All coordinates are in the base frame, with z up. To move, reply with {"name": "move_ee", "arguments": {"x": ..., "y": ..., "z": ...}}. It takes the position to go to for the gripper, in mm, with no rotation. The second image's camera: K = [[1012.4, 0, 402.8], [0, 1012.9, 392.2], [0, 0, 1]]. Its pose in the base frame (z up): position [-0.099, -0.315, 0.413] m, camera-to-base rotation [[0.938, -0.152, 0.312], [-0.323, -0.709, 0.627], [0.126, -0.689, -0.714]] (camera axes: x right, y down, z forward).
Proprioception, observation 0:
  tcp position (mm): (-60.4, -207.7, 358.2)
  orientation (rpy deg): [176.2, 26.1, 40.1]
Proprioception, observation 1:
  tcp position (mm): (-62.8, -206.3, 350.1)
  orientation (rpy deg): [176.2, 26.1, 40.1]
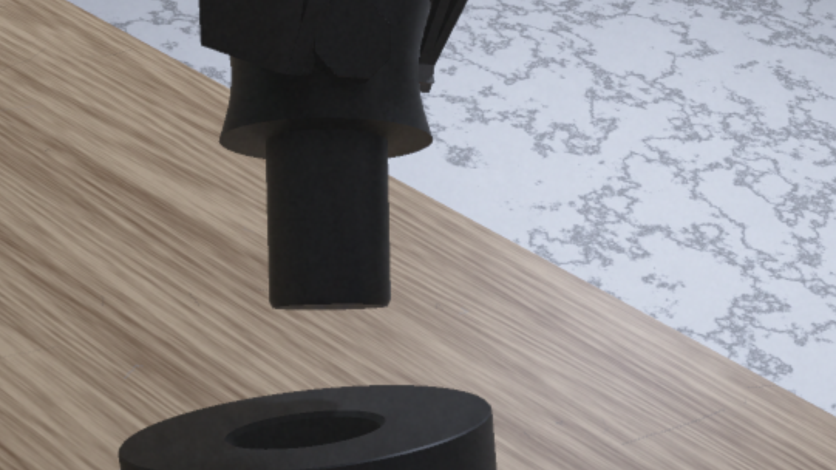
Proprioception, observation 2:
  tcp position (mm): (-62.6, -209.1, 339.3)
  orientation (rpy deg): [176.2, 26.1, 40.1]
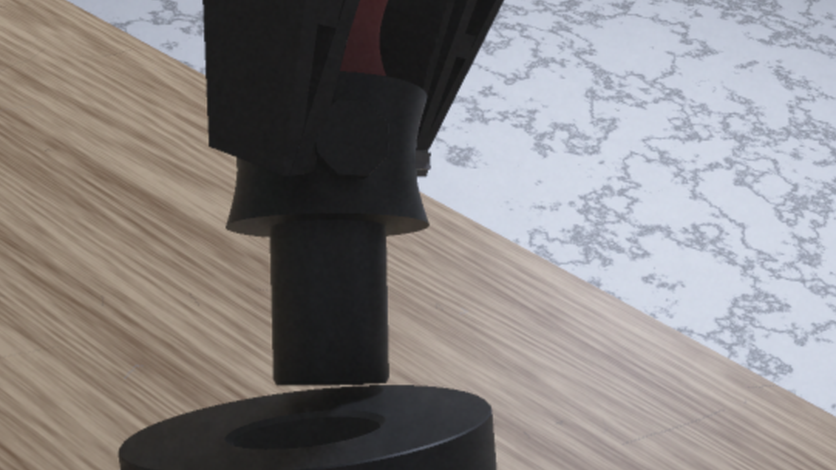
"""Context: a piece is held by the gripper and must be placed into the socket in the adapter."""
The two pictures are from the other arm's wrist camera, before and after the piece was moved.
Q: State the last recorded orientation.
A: [176.2, 26.1, 40.1]
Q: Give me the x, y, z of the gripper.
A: (-62.6, -209.1, 339.3)
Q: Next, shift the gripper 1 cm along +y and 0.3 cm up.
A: {"name": "move_ee", "arguments": {"x": -62.6, "y": -199.1, "z": 342.3}}
